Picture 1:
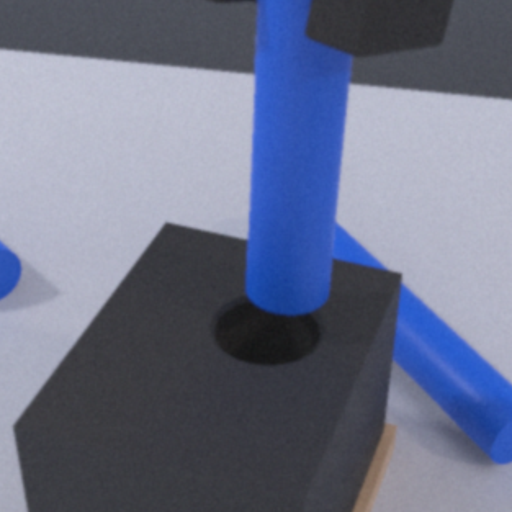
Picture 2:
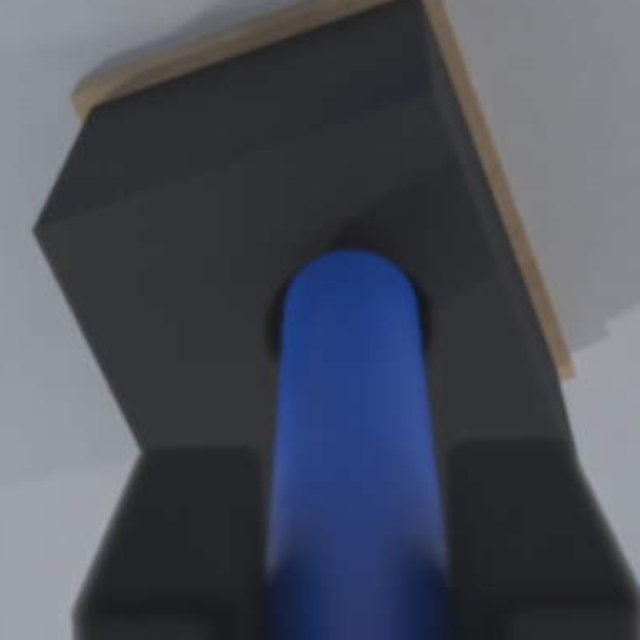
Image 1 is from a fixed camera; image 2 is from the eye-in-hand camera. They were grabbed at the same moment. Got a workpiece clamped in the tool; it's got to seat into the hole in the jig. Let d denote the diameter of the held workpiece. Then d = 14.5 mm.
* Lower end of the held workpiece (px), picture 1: [287, 289]
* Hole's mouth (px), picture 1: [267, 328]
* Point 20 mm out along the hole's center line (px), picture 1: [269, 232]
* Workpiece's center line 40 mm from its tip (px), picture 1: [302, 76]
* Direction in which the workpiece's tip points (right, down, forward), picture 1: [-0.08, 0.76, 0.65]
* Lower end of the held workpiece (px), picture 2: [350, 311]
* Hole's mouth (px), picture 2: [351, 331]
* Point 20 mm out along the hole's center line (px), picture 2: [351, 426]
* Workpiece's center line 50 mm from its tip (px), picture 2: [357, 594]
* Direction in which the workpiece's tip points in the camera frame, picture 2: [0.00, -0.36, 0.93]
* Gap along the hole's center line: 5.3 mm
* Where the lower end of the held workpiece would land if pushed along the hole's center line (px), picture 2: [350, 289]
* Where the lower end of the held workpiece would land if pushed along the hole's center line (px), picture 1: [286, 313]

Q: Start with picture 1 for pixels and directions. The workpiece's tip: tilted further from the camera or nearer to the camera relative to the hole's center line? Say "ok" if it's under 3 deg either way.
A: ok

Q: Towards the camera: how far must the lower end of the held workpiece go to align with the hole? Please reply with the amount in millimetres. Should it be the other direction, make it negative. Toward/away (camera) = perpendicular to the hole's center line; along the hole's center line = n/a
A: 4.4

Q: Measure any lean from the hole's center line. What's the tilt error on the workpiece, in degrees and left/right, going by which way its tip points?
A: 2° left

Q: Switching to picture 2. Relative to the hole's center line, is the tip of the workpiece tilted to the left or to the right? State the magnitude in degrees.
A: Left, 1 deg
